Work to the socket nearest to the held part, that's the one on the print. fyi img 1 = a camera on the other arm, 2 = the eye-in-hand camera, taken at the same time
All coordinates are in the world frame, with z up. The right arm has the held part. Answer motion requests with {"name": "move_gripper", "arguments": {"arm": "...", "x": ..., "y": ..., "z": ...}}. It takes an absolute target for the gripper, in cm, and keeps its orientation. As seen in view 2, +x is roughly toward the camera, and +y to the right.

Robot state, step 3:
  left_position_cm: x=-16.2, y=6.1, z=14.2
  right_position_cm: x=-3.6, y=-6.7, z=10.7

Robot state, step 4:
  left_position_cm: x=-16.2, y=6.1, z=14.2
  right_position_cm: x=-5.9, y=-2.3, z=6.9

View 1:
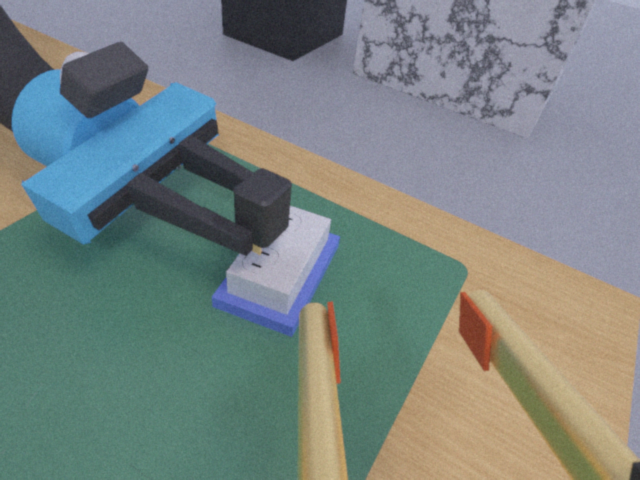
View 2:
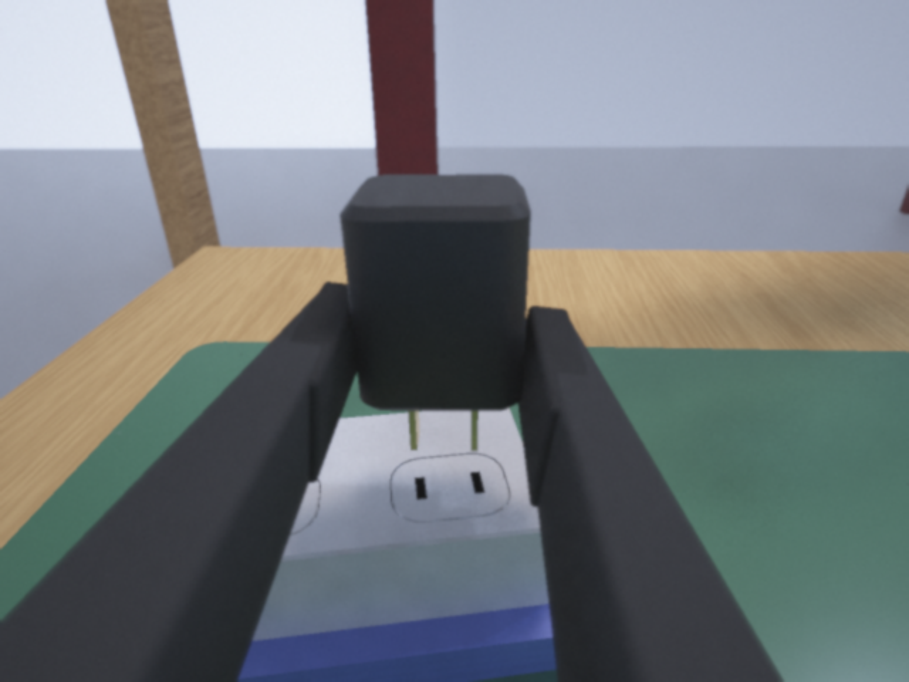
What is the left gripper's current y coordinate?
6.1 cm
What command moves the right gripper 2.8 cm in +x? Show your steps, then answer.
Now at x=-5.9, y=-2.3, z=6.9
Move by x=2.8, y=0.0, z=0.0
x: -5.9 + 2.8 = -3.1
y: -2.3 + 0.0 = -2.3
z: 6.9 + 0.0 = 6.9
So: {"name": "move_gripper", "arguments": {"arm": "right", "x": -3.1, "y": -2.3, "z": 6.9}}
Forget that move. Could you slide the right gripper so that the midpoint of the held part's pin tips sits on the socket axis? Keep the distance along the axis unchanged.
{"name": "move_gripper", "arguments": {"arm": "right", "x": -5.8, "y": -2.2, "z": 6.9}}
